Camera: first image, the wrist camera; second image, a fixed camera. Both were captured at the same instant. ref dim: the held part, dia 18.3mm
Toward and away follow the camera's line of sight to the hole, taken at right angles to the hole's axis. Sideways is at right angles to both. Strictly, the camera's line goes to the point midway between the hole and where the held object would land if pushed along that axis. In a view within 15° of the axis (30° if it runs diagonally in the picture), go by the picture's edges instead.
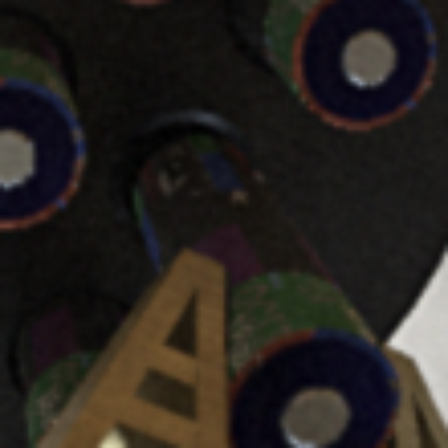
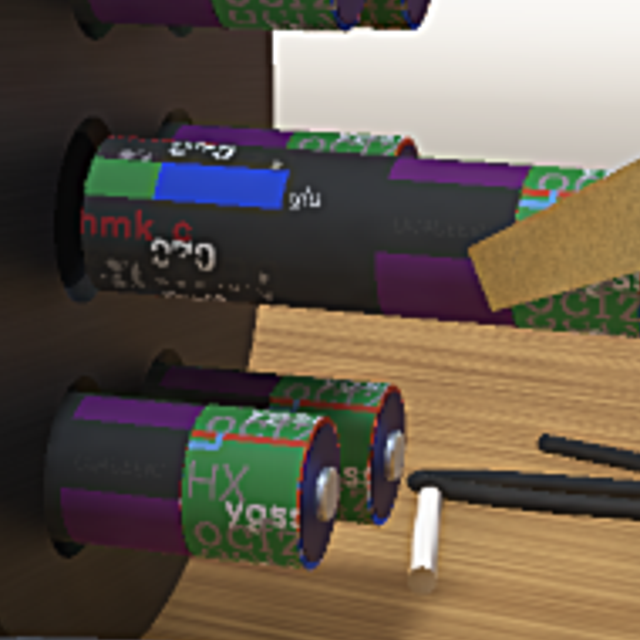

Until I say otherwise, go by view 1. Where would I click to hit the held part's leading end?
[196, 195]
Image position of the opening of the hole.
[185, 185]
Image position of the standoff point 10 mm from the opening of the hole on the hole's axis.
[198, 209]
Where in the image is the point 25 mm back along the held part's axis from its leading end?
[231, 260]
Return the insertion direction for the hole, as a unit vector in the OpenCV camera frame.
[-0.25, -0.26, 0.93]
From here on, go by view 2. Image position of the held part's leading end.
[105, 213]
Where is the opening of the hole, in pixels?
[88, 210]
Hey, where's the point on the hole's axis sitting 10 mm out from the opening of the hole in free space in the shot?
[166, 215]
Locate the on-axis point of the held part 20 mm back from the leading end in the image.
[266, 226]
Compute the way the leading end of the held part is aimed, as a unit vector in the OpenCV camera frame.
[-0.93, -0.12, 0.36]
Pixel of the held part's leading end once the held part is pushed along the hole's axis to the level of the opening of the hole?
[84, 211]
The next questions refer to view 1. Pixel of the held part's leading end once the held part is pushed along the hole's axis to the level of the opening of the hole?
[193, 188]
